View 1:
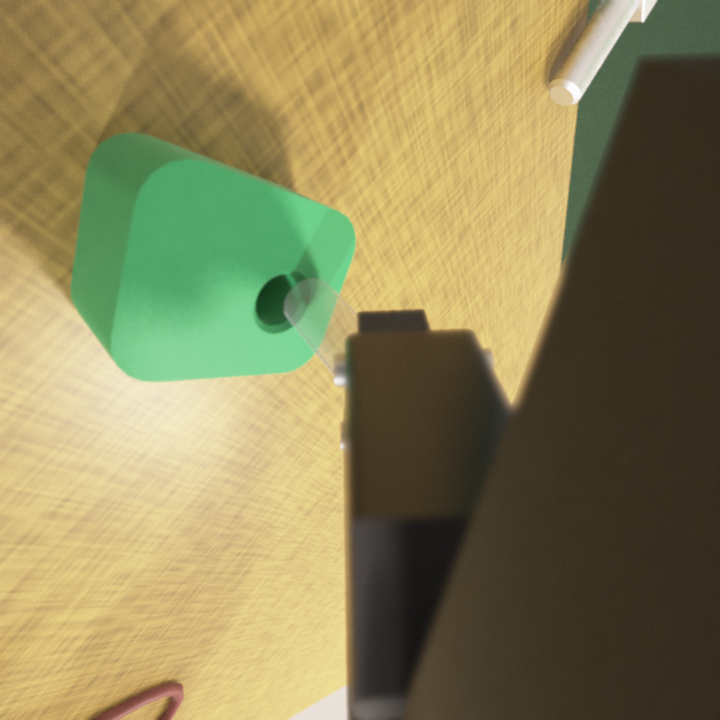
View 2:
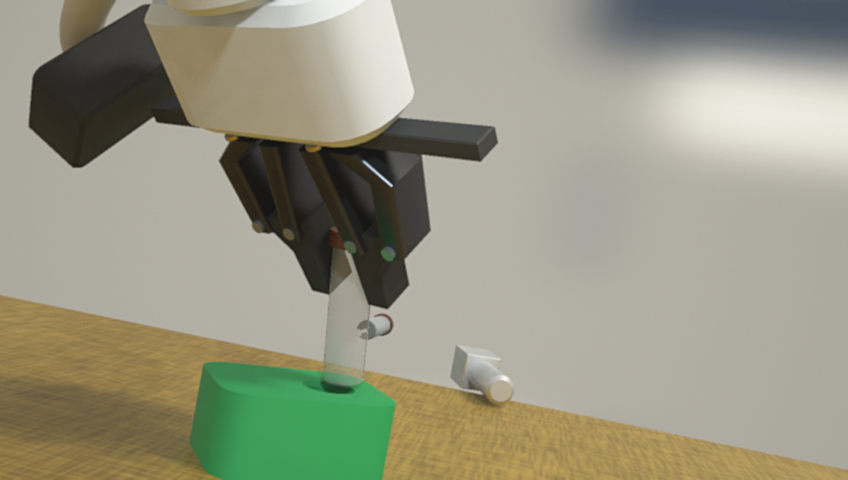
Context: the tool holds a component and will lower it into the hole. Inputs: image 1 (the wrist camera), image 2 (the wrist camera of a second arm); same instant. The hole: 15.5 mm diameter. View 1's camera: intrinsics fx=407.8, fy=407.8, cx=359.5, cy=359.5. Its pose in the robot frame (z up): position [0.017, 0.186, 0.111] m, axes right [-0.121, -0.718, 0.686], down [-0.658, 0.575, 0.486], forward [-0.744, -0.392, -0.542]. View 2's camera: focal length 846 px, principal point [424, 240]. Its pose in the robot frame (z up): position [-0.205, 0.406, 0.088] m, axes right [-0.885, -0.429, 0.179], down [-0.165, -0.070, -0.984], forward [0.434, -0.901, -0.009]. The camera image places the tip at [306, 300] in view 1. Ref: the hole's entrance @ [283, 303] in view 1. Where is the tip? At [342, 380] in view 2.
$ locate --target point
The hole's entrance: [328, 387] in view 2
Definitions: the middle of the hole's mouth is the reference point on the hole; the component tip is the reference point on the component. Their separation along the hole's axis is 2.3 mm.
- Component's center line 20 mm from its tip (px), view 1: [343, 340]
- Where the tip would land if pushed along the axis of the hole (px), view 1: [301, 296]
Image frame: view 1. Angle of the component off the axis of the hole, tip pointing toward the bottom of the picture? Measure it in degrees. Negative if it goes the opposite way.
-10
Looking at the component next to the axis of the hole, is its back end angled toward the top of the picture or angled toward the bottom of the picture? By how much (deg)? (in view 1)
Down, 10 degrees
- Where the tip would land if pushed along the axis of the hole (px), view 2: [341, 386]
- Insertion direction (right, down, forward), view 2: [-0.18, 0.98, 0.01]
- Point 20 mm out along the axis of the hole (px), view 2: [338, 331]
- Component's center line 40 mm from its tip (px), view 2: [352, 272]
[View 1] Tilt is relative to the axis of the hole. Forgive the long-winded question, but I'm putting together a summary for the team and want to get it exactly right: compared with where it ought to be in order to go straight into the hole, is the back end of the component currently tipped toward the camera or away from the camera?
Toward
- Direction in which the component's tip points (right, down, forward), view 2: [-0.10, 0.98, 0.19]
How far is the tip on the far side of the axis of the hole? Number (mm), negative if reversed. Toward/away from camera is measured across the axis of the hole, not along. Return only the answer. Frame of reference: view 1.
4.5
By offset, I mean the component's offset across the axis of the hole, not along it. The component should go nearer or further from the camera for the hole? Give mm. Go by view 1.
Nearer, 4.5 mm.
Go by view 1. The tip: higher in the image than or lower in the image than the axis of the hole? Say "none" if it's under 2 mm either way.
Higher
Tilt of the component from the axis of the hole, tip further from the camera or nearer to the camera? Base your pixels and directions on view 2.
Further
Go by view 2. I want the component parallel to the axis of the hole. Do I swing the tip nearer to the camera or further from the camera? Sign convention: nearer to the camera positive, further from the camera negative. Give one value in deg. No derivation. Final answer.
10
